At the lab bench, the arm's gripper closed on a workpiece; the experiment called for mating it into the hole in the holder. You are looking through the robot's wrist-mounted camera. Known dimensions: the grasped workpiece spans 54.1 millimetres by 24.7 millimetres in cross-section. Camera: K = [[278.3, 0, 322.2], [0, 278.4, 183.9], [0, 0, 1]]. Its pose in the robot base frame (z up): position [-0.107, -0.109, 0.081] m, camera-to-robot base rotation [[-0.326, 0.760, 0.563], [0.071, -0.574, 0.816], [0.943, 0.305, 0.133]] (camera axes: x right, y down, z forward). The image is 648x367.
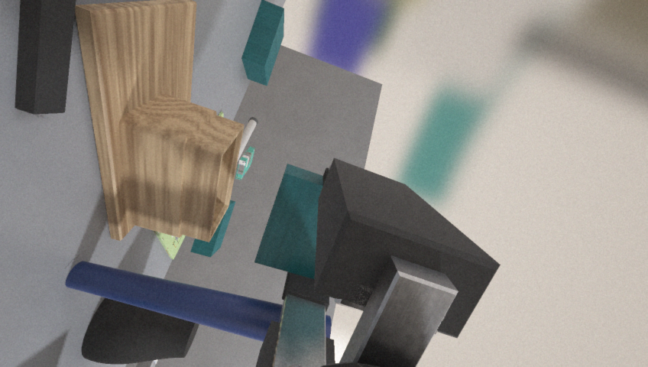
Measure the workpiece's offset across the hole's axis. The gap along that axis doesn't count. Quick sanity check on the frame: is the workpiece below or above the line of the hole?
Below
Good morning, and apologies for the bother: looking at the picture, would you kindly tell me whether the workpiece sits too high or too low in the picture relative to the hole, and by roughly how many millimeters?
Too low, by 6.8 mm
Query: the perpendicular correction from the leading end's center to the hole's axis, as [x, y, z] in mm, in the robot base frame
[-4.4, 5.3, 0.0]
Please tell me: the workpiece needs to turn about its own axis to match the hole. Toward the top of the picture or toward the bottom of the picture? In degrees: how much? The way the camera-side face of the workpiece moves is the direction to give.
21° down
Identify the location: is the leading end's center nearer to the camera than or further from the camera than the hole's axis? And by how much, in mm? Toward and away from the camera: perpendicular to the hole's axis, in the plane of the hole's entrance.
Unclear from this view: somewhere between 3.0 mm nearer and 10.0 mm further. I'd look again from closer, or from another side.
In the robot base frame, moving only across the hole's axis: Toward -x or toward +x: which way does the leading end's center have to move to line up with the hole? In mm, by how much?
4.4 mm -x
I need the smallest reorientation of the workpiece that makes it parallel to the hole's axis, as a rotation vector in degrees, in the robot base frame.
[0, -1, 0]
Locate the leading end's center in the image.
(271, 211)
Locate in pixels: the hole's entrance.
(226, 184)
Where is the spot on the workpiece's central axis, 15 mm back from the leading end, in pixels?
(296, 219)
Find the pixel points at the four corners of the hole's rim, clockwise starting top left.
(240, 133), (227, 205), (212, 233), (224, 156)
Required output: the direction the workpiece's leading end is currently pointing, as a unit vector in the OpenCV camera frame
[-0.94, -0.32, -0.15]
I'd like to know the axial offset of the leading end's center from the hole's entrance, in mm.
28.8
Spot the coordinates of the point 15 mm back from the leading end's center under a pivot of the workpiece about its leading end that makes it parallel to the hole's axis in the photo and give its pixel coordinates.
(296, 218)
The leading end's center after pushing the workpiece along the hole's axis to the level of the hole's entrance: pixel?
(221, 196)
